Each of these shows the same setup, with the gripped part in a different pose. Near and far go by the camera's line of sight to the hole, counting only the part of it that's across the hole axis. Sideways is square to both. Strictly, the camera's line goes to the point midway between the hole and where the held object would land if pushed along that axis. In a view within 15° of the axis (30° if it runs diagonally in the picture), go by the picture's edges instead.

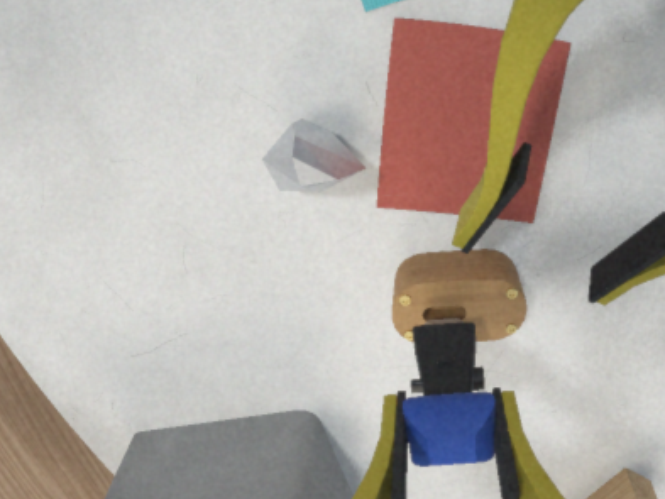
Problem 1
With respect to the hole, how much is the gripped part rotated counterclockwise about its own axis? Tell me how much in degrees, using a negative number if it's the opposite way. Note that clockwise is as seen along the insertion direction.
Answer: 0
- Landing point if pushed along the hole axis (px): (443, 314)

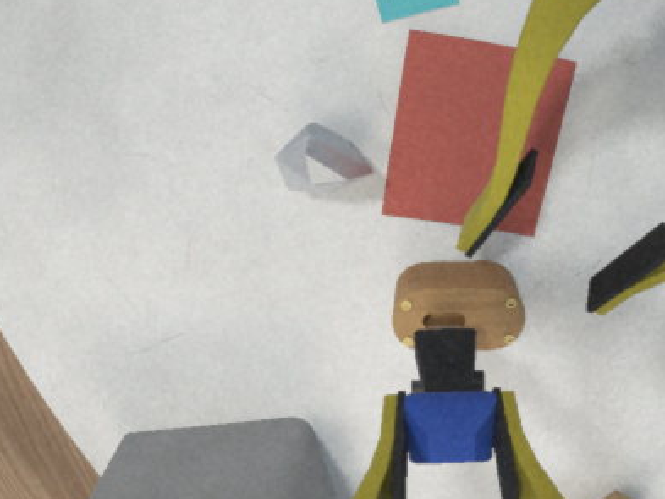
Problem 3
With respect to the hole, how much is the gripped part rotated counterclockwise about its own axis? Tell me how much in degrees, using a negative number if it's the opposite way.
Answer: 0
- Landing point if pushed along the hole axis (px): (444, 321)

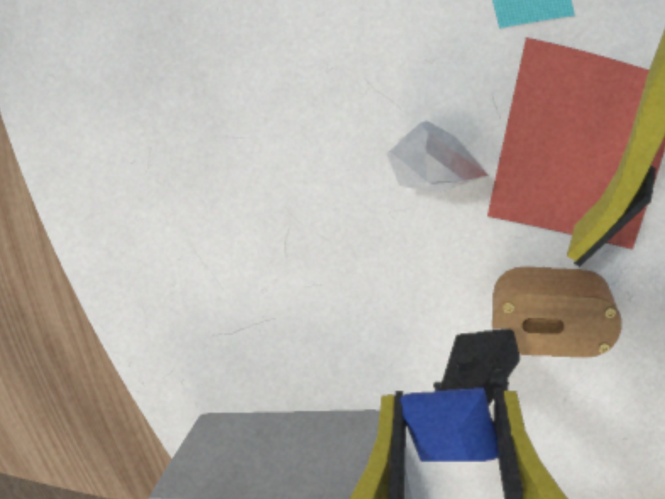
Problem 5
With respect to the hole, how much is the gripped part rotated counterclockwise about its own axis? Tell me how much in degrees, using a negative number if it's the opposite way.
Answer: +16
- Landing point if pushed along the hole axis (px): (494, 320)

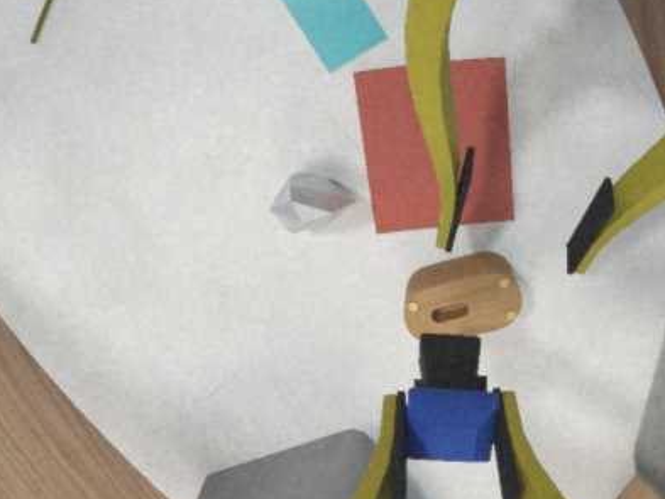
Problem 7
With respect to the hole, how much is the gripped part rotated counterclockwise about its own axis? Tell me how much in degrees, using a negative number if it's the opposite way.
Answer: -19
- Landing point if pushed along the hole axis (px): (447, 303)

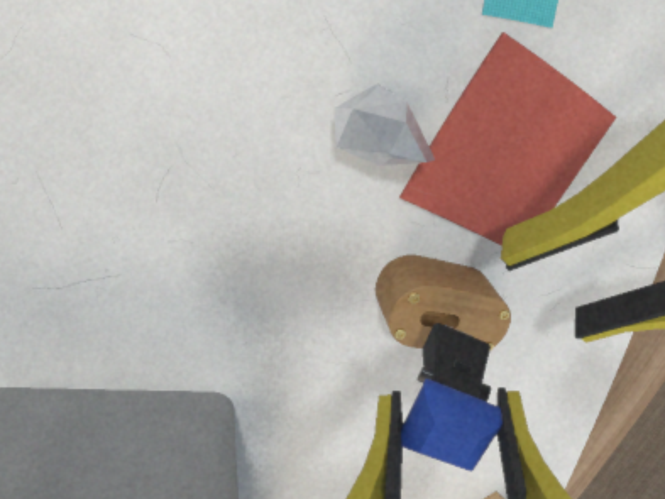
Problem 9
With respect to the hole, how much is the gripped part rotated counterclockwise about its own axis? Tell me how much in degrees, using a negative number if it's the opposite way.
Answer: -2
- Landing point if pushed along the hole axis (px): (448, 321)
